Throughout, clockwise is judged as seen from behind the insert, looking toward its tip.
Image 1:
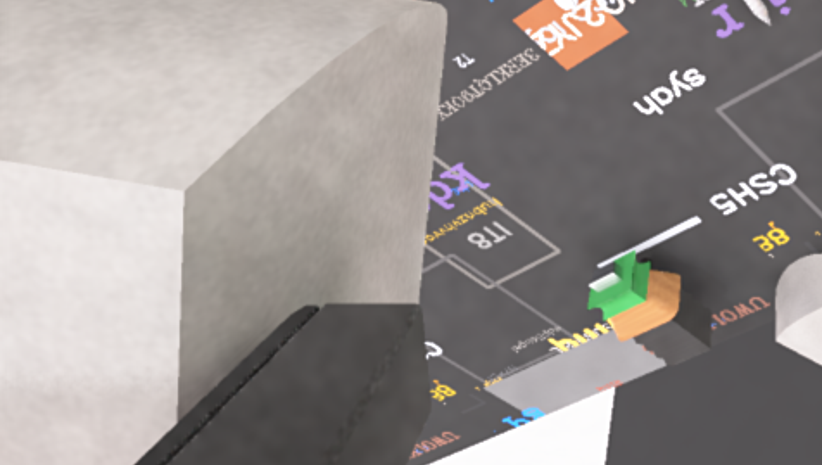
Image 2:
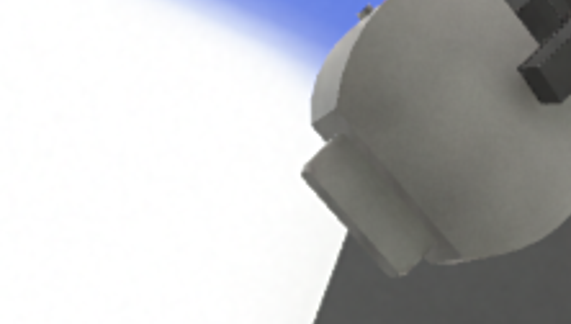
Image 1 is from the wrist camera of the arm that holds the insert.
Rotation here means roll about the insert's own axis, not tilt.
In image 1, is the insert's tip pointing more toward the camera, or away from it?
Away
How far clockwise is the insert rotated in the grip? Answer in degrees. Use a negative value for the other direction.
10.5
